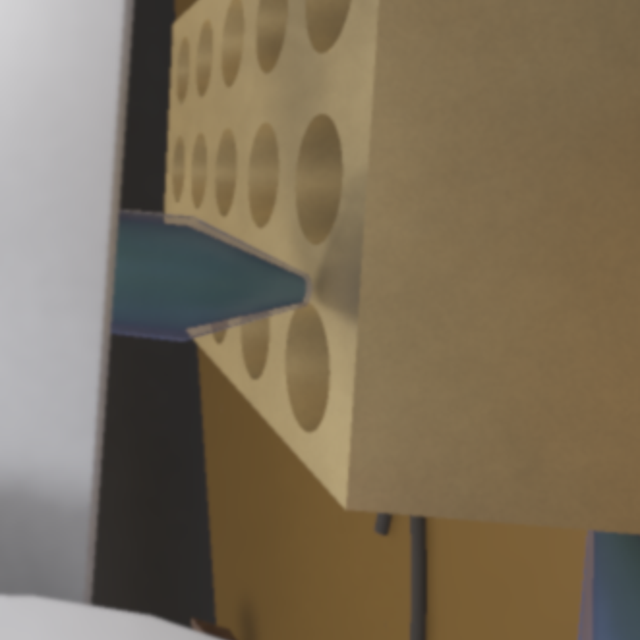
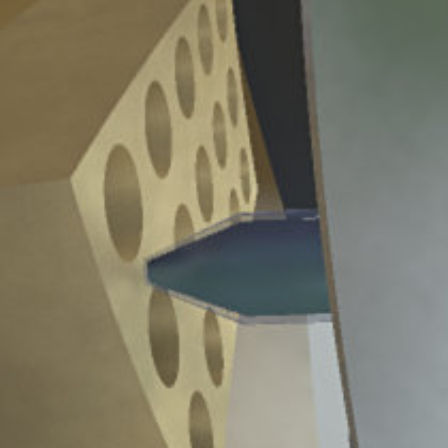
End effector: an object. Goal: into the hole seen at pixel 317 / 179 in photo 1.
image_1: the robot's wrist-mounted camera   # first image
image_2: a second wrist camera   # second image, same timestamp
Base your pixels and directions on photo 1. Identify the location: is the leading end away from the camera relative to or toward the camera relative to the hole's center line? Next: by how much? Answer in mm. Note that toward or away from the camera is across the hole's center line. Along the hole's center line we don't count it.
toward, 2 mm

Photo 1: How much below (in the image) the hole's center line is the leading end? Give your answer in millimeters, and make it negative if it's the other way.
+20

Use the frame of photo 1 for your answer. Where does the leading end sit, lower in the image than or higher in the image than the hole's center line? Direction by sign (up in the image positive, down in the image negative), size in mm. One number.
-20

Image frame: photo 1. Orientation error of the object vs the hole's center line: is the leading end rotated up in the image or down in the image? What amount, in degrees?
down, 3.4 degrees

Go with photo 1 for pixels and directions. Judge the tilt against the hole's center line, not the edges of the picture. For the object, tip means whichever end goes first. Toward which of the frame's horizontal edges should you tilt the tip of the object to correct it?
Toward the top edge

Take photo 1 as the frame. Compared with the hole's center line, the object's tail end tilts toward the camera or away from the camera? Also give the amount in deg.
toward, 1.1 degrees
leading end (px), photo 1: (306, 290)
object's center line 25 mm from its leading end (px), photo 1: (159, 275)
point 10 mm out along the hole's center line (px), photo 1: (257, 178)
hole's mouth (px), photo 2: (164, 335)
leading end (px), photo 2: (146, 271)
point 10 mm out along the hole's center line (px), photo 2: (207, 331)
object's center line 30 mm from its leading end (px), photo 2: (289, 267)
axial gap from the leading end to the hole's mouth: 2 mm
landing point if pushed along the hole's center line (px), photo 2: (138, 272)
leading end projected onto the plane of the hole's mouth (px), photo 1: (316, 290)

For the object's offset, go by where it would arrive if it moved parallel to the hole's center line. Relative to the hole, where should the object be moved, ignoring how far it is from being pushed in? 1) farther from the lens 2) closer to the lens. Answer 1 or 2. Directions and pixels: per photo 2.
1

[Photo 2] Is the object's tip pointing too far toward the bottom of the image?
No

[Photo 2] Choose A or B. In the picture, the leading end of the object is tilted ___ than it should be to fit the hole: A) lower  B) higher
B
